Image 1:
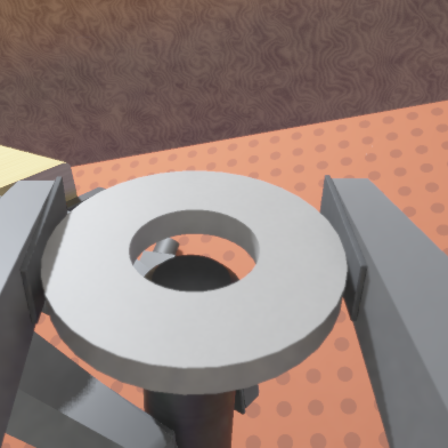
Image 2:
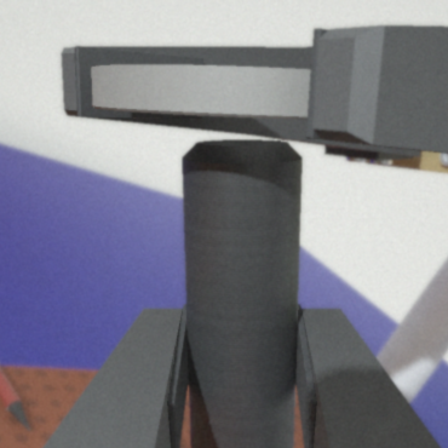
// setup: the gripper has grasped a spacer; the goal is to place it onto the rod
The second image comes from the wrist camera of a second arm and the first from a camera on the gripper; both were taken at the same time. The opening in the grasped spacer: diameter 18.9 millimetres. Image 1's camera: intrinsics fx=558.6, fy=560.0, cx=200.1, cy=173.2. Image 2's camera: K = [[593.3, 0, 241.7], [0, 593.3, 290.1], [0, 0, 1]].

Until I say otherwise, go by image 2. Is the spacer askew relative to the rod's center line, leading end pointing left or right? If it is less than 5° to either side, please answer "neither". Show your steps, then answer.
Leading end at [255, 113]
10 mm back along its center line: [259, 34]
If it were straight, that would be at [256, 34]
The difference has a component of 2.9 px right
At about 7.62 px/mm, that's 2.9 / 7.62 = 0.4 mm
Its rear end leans asin(0.4 / 10) = 2° that way, so its leading end points left
Final answer: neither
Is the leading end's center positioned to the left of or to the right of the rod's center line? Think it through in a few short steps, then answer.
Leading end at [255, 113], rod at [242, 142]
Gap along the axis ≈ 3.6 mm
Pushed straight on, it lands at [255, 141]
Its miss has a component of 13.4 px right
Scale that way ≈ 7.33 px/mm
Offset = 13.4 / 7.33 = 1.8 mm
Final answer: Right
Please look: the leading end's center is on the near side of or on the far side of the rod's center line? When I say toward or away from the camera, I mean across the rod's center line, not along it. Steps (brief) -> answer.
Image 2: leading end at [255, 113], rod at [242, 142]
Image 1: leading end at [194, 272], rod at [191, 278]
Let g be the gap along the axis, d the offset away from image 2's camera, and s the offset to the right in image 2
s ≈ 1.8 mm
In image 2 it looks 3.8 mm out along the axis: 1.0 g + 0.07 d = 3.8
In image 1 it looks 0.5 mm across the axis (right is positive): 0.73 d - 0.69 s = 0.5
Solving: g = 3.6 mm, d = 2.4 mm
Final answer: Far side
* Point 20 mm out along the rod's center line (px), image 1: [193, 166]
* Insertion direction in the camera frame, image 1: [-0.02, 0.87, 0.49]
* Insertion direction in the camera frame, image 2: [0.00, 0.95, 0.31]
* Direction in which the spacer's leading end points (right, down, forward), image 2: [-0.04, 0.95, 0.30]
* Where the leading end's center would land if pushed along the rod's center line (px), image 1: [194, 291]
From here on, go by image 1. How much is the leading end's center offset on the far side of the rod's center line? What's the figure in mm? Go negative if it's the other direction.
-3.0
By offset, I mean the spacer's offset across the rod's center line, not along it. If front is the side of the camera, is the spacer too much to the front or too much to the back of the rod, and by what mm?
Too much to the front, 3.0 mm.
